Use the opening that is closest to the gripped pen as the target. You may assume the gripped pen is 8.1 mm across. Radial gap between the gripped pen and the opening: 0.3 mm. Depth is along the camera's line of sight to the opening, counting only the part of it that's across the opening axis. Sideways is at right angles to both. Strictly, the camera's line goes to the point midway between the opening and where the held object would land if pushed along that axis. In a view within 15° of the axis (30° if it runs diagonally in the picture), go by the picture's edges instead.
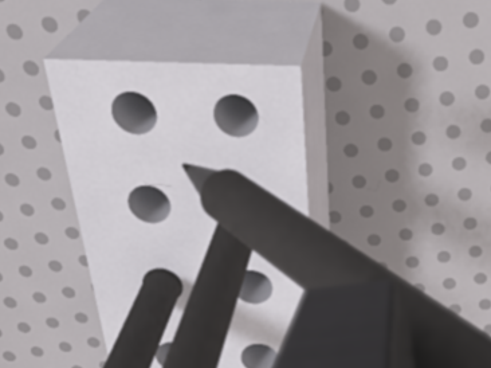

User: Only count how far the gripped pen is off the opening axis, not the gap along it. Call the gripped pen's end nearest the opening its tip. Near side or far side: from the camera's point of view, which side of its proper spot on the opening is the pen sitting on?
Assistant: Near side
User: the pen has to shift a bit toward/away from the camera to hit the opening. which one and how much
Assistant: away, 2 mm
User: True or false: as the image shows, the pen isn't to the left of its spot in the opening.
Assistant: False
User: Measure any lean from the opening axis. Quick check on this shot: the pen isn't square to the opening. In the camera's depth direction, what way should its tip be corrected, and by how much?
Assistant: Toward the camera, 23.5°
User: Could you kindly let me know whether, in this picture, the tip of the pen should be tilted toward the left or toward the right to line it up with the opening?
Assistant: The tip should be tilted toward the right.
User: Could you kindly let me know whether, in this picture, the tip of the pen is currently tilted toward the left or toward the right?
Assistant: The tip is tilted toward the left.
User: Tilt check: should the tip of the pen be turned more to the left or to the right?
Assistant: right
